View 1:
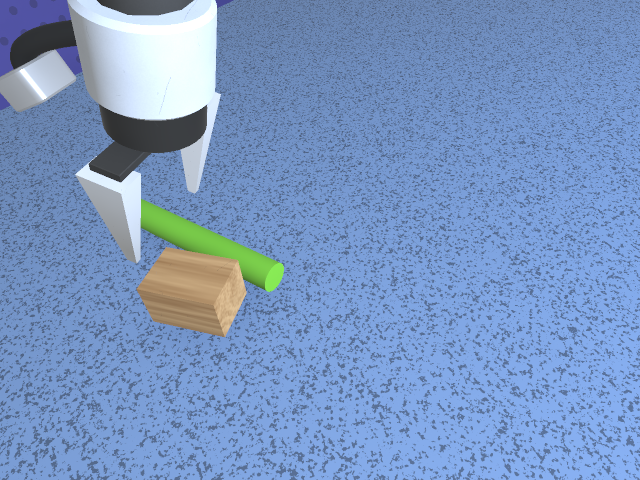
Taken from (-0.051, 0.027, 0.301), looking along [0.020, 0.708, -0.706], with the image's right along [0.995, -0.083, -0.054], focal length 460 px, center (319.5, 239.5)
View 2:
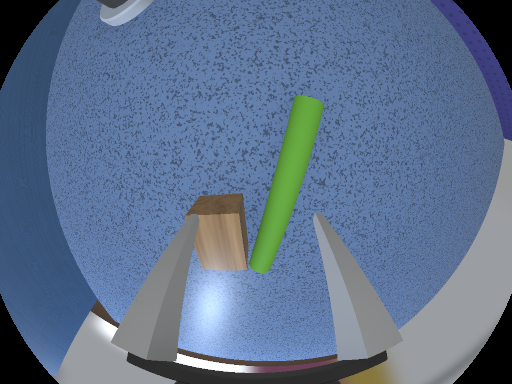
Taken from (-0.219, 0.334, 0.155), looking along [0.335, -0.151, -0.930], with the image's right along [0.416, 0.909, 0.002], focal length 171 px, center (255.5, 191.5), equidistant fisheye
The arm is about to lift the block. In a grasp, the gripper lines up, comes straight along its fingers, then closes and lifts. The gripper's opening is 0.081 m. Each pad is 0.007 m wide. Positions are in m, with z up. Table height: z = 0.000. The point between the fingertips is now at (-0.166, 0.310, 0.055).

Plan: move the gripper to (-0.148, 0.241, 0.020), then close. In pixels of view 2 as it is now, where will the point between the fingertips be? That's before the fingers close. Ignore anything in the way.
(201, 237)

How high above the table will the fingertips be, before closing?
0.020 m

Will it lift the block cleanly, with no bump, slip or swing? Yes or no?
No

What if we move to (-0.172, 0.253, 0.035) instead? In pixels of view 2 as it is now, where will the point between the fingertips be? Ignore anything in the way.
(193, 223)

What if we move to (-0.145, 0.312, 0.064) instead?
(271, 246)
